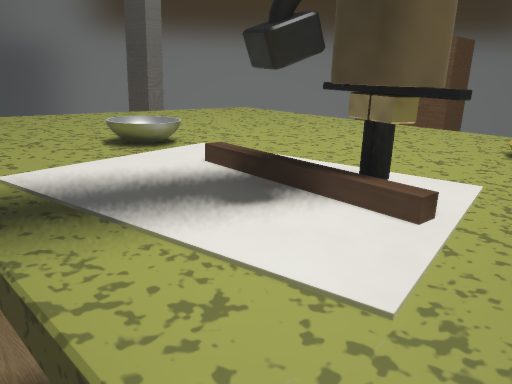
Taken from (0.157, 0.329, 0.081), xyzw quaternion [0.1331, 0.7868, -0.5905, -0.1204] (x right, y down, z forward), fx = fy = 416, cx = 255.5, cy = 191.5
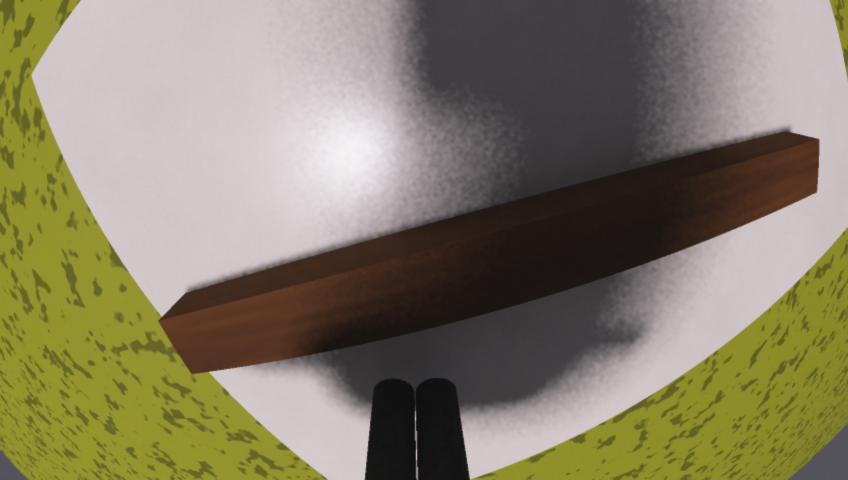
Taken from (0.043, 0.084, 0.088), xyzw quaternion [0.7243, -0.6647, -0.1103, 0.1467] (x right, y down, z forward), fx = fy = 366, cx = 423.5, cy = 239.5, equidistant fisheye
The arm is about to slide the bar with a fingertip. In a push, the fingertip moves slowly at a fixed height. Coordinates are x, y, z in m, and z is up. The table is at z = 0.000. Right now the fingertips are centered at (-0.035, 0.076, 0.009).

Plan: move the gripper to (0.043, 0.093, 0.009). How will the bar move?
It slides, and turns clockwise by about 30° (seen from above).

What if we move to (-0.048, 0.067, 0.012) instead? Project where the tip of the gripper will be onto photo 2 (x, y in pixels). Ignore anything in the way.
(441, 426)
